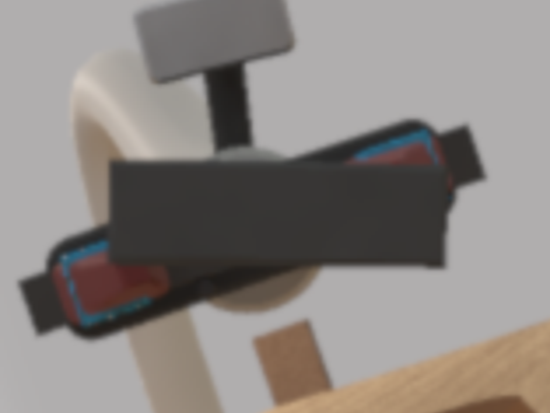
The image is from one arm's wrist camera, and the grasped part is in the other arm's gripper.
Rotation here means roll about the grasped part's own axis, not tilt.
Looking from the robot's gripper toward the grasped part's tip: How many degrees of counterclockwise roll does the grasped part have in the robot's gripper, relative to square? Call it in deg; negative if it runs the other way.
20

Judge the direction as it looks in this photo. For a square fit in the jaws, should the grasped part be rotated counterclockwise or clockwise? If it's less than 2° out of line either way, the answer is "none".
Counterclockwise

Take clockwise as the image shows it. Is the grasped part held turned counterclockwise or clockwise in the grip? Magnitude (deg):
20° clockwise

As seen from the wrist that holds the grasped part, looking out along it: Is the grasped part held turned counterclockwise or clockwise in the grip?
Counterclockwise
